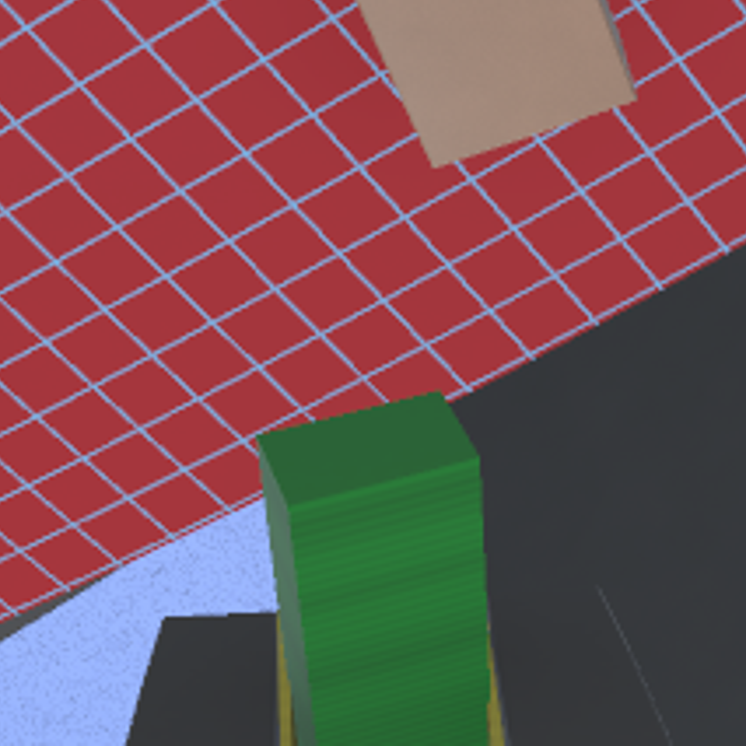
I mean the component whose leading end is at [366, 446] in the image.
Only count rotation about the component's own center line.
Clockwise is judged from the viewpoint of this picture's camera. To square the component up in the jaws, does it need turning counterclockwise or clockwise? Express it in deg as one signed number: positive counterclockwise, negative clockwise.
-15
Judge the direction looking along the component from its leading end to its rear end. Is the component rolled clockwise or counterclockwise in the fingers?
counterclockwise
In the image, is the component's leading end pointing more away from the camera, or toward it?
toward
